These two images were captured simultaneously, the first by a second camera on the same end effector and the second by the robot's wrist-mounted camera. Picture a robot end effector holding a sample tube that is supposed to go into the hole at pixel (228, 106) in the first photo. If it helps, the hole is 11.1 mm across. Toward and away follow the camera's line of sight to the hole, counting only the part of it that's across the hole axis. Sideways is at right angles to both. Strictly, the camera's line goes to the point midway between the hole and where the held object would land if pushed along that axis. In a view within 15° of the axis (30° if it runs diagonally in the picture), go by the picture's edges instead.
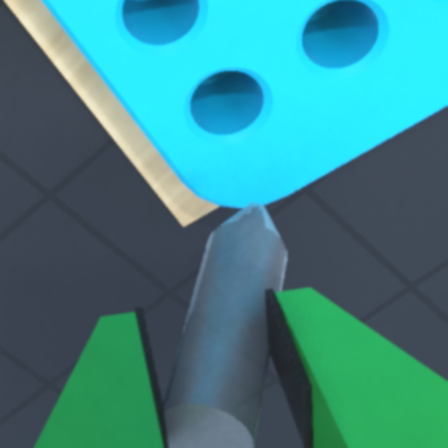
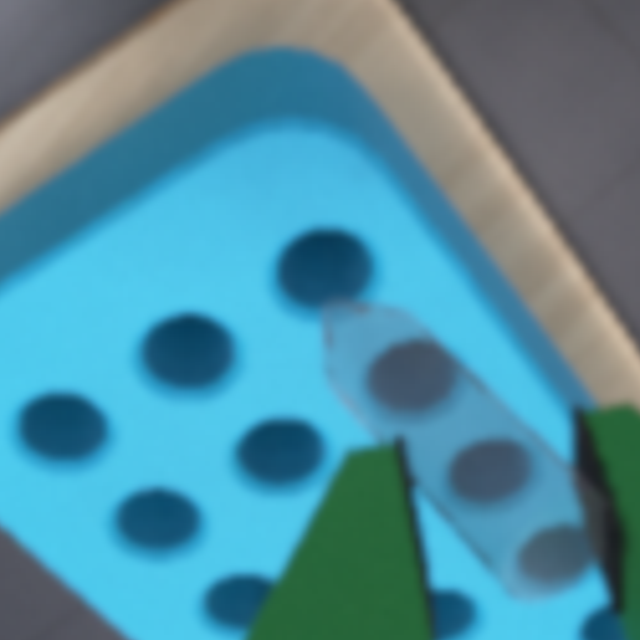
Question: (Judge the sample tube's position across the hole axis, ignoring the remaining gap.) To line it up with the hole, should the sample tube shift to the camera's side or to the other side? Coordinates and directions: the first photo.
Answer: the camera's side

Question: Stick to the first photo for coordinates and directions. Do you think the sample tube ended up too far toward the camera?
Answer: No

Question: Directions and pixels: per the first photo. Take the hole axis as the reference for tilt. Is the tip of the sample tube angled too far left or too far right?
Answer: Too far right

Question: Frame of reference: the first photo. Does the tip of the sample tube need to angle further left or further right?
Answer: Further left
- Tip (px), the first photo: [256, 209]
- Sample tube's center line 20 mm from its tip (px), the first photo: [233, 307]
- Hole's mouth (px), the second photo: [325, 274]
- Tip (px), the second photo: [333, 310]
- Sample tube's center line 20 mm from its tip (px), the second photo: [431, 414]
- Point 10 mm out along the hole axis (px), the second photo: [333, 327]
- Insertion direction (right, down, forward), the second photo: [0.00, -0.49, 0.87]
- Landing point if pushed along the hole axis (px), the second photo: [319, 221]
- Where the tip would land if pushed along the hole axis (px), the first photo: [229, 146]
